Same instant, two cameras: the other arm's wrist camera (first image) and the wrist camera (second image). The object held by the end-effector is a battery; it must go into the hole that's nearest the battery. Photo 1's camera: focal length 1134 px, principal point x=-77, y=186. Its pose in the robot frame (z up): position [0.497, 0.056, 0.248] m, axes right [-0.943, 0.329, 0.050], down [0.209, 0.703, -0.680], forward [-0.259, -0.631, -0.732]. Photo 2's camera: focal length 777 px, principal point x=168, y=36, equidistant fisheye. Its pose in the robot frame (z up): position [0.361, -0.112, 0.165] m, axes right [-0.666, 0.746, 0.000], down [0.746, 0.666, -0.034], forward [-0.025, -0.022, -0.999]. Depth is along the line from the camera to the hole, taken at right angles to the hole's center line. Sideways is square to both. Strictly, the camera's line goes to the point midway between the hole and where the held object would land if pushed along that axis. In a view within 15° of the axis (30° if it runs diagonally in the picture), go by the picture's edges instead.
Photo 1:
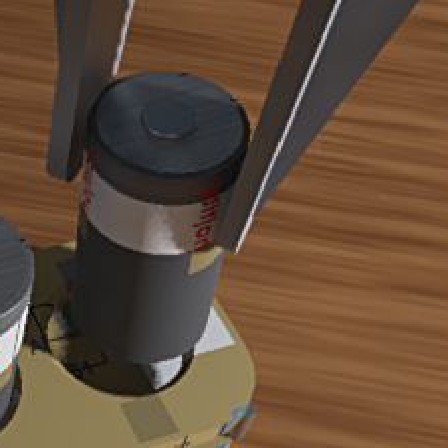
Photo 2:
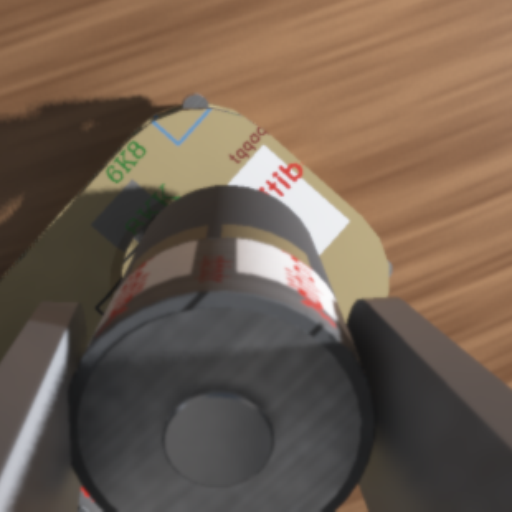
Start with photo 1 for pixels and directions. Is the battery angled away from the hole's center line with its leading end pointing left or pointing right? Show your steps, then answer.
Leading end at x=138, y=308
50 mm back along its center line: x=162, y=160
If it were straight, that would be at x=183, y=164
The difference has a component of 21.4 px left
At about 4.85 px/mm, that's 21.4 / 4.85 = 4.4 mm
Its tail end leans asin(4.4 / 50) = 5° that way, so its leading end points right
=> right
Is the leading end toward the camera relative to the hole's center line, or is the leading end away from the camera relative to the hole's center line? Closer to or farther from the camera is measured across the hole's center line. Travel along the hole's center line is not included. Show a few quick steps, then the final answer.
Photo 1: leading end at x=138, y=308, hole at x=117, y=331
Photo 2: leading end at x=227, y=274, hole at x=210, y=285
Let g be the gap along the axis, d the offset away from photo 1's camera, and s the offset to the right in photo 1
s ≈ 3.1 mm
In photo 1 it looks 7.0 mm out along the axis: 0.61 g + 0.79 d - 0.01 s = 7.0
In photo 2 it looks -1.5 mm out along the axis: 0.29 g - 0.96 d + 0.03 s = -1.5
Solving: g = 6.7 mm, d = 3.7 mm
=> away
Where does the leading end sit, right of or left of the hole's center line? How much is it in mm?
right, 3.1 mm
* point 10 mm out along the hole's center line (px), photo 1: x=124, y=307
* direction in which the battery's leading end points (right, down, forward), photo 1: [0.04, 0.70, 0.72]
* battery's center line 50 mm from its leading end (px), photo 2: x=220, y=393
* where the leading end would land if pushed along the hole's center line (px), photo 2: x=224, y=264
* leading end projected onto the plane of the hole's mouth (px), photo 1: x=133, y=324
